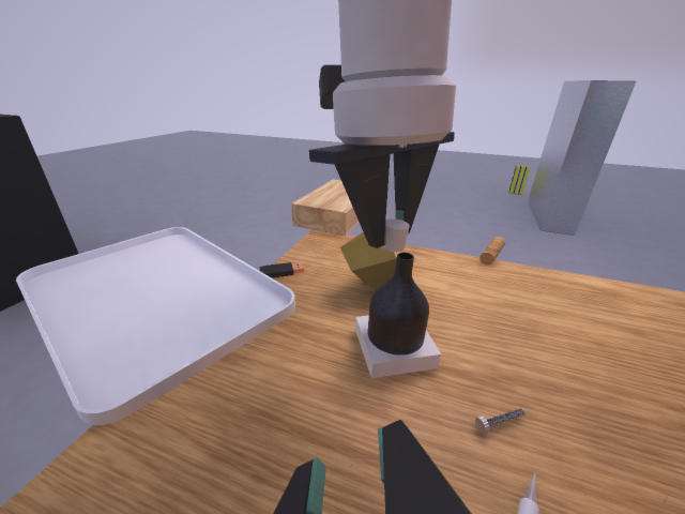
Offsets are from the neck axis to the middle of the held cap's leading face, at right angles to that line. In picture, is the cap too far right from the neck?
No
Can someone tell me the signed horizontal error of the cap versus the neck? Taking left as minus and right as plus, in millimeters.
-10 mm
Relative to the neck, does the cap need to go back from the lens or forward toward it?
Back from the lens, 3 mm.
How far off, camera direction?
3 mm too close to the camera.
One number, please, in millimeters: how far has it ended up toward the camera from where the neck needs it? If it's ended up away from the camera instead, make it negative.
+3 mm
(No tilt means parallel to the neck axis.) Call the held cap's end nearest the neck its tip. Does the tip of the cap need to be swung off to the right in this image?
Yes.
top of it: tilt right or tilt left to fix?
left
